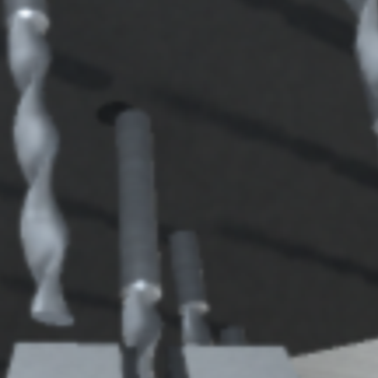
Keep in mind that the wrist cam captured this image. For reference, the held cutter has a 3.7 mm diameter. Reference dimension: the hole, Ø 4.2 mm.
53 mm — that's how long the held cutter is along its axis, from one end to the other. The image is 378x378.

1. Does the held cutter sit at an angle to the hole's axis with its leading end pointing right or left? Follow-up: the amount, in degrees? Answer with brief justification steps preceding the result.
Leading end at (133, 120)
30 mm back along its center line: (143, 352)
If it were straight, that would be at (166, 375)
The difference has a component of 20.1 px left
At about 10.86 px/mm, that's 20.1 / 10.86 = 1.9 mm
Its tail end leans asin(1.9 / 30) = 4° that way, so its leading end points right
So: Right, 4°
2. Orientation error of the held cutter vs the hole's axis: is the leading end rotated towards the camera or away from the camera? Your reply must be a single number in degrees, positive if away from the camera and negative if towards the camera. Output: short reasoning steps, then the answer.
Leading end at (133, 120)
30 mm back along its center line: (143, 352)
If it were straight, that would be at (166, 375)
The difference has a component of 21.5 px towards the camera
At about 4.81 px/mm, that's 21.5 / 4.81 = 4.5 mm
Its tail end leans asin(4.5 / 30) = 9° that way, so its leading end points away from the camera
So: 9
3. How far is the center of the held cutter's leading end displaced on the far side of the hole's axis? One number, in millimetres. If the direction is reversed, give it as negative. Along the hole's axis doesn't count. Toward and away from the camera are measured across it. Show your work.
Leading end at (133, 120), hole at (115, 113)
Gap along the axis ≈ 3.7 mm
Pushed straight in, it lands at (129, 92)
Its miss has a component of 19.0 px towards the camera
Scale that way ≈ 5.67 px/mm
Offset = 19.0 / 5.67 = 3.4 mm
So: -3.4
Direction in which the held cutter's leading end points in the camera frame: [0.02, -0.84, 0.54]
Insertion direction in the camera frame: [-0.06, -0.91, 0.41]
